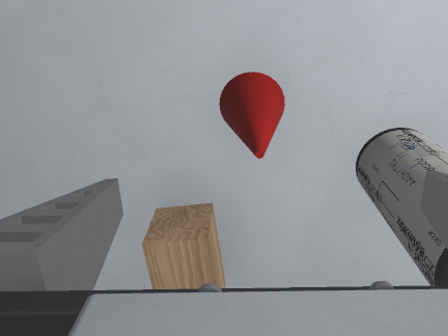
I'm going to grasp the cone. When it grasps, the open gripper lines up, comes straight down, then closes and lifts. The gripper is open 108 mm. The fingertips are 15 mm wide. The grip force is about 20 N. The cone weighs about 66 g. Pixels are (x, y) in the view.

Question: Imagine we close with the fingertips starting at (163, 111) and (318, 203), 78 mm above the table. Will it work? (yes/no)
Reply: no
